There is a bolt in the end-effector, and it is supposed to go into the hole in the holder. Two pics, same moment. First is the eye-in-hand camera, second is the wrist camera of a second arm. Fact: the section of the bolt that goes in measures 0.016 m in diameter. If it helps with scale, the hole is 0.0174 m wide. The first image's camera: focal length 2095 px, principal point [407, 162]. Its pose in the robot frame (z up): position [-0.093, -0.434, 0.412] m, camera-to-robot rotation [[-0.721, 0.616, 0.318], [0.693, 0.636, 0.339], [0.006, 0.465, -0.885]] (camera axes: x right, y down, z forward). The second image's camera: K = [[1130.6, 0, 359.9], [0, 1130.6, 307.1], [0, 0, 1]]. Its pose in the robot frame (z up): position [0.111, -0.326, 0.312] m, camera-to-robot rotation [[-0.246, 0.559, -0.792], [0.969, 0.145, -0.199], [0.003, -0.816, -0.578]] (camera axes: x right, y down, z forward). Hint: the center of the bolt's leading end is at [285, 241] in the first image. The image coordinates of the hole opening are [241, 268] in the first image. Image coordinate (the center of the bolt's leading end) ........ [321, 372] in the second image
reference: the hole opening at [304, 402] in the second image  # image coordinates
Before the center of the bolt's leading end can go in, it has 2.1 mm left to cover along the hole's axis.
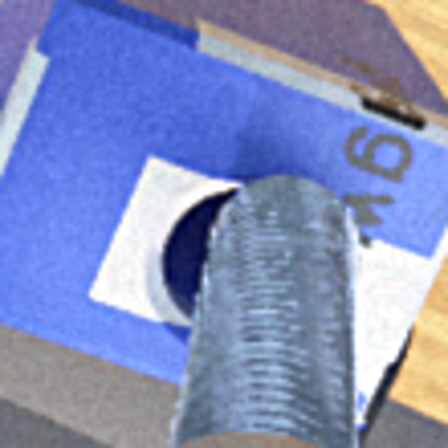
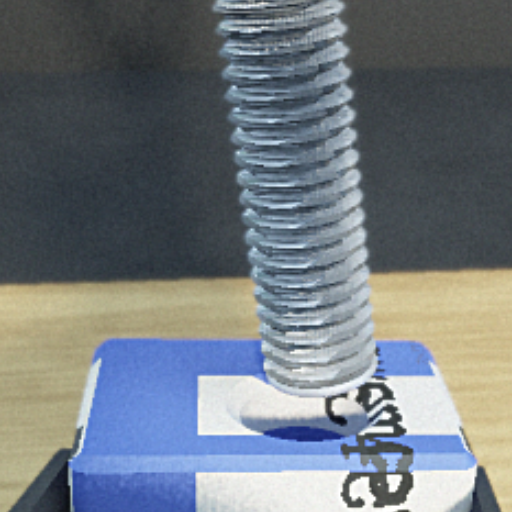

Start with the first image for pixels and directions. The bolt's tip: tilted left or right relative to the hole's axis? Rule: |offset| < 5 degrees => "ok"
Right
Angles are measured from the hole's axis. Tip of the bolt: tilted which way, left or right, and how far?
8° to the right
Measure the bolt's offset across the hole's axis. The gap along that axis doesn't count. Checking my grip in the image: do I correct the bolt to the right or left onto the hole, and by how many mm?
Left, 5 mm
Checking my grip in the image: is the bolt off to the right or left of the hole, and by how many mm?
Right, 5 mm
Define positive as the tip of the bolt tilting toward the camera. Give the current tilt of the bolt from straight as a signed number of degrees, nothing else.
-5
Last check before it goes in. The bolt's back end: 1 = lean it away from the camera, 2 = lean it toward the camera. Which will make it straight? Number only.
1
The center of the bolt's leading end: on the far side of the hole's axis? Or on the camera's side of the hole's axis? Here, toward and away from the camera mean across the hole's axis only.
Camera's side
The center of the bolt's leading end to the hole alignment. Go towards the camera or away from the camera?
Away
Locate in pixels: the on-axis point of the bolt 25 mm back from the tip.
[277, 320]
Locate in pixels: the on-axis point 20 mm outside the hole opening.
[262, 338]
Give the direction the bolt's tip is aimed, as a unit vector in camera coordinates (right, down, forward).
[-0.02, -0.27, 0.96]
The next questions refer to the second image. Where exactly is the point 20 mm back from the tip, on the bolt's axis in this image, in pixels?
[305, 237]
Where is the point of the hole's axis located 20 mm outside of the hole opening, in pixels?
[311, 263]
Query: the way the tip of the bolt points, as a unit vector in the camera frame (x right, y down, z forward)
[0.09, 0.91, 0.42]
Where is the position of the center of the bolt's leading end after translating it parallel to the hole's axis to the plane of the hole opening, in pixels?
[321, 385]
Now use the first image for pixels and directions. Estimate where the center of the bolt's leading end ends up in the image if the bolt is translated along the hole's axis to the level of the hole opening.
[282, 234]
